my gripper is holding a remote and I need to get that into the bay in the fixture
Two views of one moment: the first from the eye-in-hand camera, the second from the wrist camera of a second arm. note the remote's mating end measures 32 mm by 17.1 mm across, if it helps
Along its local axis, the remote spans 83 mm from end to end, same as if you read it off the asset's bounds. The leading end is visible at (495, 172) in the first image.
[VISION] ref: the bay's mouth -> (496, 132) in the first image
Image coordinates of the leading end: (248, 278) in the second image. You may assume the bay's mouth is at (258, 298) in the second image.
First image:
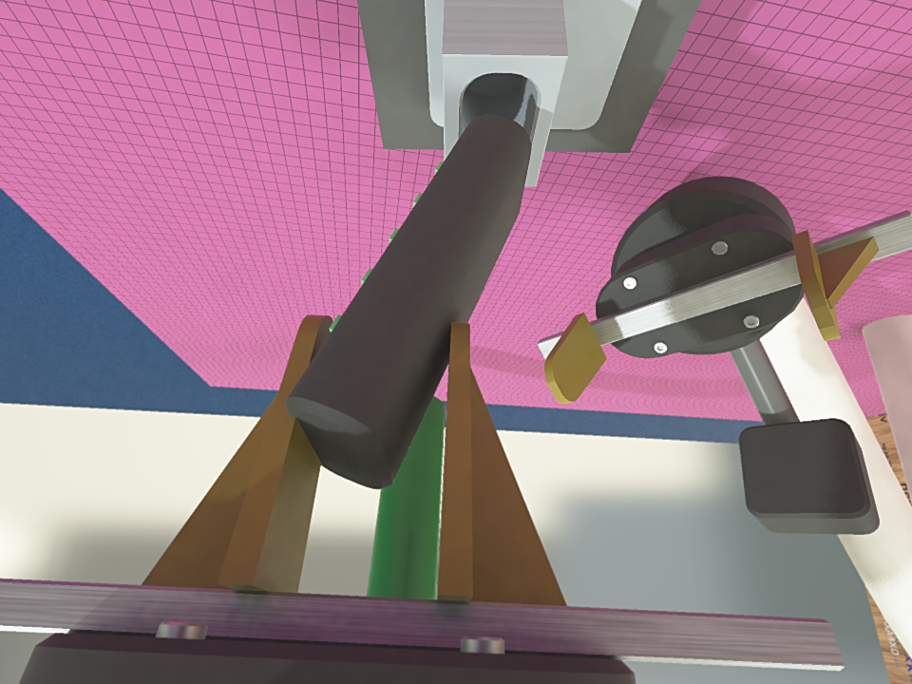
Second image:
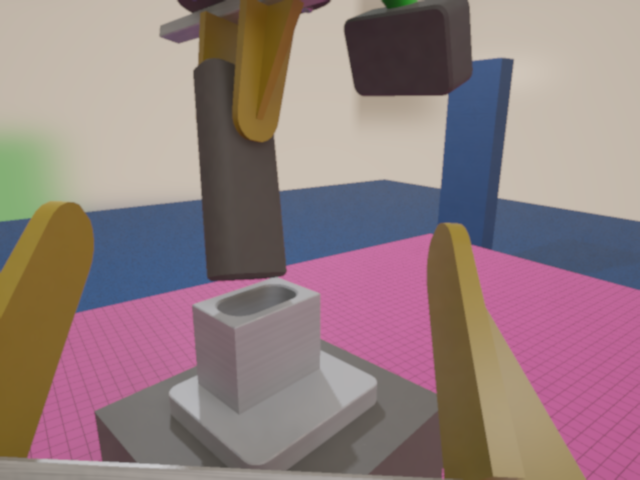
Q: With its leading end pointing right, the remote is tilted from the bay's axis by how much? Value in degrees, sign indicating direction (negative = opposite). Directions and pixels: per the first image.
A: 19
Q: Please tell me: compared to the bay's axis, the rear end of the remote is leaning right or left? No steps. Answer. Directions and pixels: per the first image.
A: left
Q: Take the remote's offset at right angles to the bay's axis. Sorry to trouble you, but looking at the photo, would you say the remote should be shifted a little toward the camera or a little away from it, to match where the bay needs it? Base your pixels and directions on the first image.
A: toward
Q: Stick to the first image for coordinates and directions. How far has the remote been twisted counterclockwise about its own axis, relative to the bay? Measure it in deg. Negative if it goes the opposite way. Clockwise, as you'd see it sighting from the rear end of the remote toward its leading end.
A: 1
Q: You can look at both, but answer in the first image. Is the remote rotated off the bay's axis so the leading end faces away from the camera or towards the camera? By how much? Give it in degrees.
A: 15° away
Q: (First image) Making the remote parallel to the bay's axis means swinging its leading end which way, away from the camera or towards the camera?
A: towards
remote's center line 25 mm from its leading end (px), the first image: (461, 233)
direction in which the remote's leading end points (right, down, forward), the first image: [0.37, -0.77, 0.52]
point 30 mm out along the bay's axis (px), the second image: (255, 224)
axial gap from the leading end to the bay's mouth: 9.5 mm
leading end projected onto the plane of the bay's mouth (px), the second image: (249, 301)
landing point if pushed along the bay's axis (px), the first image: (494, 143)
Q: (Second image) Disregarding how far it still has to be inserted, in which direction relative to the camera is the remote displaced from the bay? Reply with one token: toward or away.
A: toward
